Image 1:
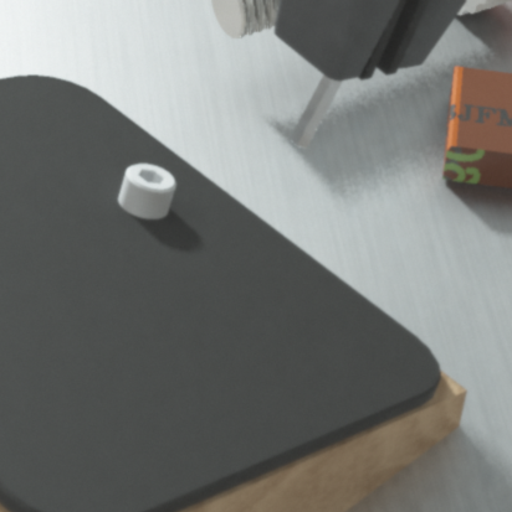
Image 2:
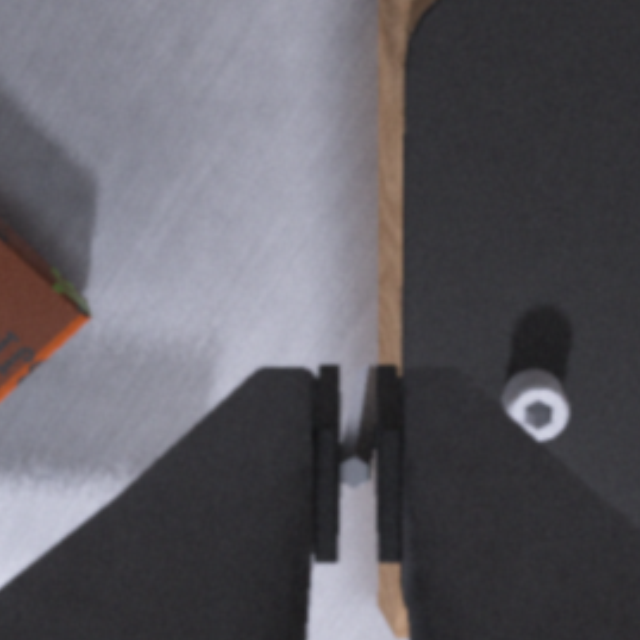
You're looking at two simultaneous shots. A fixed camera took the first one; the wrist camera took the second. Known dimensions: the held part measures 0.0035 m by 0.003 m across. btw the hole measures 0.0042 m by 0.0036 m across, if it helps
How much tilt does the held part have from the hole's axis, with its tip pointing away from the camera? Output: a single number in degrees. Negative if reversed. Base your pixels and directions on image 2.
8

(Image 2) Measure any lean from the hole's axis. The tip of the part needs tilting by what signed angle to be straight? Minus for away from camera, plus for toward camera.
+8°

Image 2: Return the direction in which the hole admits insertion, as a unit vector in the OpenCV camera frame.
[0.00, -0.33, 0.94]

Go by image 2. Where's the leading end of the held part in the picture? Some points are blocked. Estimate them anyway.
(368, 377)

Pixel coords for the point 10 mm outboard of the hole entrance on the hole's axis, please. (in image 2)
(551, 452)

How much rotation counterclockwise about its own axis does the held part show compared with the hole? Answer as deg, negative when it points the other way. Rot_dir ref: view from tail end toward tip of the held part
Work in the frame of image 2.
0

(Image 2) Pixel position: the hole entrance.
(538, 414)

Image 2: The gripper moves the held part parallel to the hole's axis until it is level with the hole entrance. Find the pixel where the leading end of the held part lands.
(368, 353)

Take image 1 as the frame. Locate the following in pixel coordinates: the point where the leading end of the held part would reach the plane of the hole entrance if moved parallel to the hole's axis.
(285, 181)

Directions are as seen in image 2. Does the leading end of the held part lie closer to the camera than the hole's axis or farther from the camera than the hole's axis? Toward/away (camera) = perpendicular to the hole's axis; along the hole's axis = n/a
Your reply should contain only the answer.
closer

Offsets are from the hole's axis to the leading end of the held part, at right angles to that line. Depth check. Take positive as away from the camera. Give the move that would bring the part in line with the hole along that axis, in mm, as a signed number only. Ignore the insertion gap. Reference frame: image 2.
+13

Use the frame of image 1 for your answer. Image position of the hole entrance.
(151, 176)

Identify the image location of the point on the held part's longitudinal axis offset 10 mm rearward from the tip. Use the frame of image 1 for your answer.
(326, 90)

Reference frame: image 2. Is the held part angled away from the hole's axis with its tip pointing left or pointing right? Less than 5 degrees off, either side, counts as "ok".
ok

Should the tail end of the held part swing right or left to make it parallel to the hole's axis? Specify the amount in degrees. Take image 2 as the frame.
right, 2 degrees

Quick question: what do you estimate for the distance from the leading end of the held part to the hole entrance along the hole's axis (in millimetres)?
7 mm

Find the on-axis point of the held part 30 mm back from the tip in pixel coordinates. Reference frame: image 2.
(354, 471)

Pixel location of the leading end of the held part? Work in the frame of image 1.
(298, 142)

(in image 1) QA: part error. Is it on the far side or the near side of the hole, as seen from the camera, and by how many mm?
Far side, 12 mm
